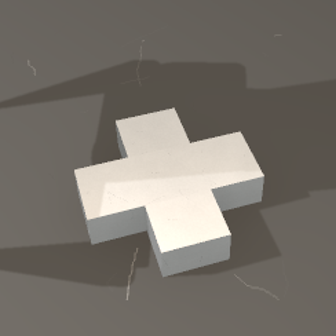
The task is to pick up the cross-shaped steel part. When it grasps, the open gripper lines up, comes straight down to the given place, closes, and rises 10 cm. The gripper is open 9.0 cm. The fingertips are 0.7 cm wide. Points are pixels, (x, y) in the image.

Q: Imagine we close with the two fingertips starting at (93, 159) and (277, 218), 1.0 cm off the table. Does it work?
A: Yes
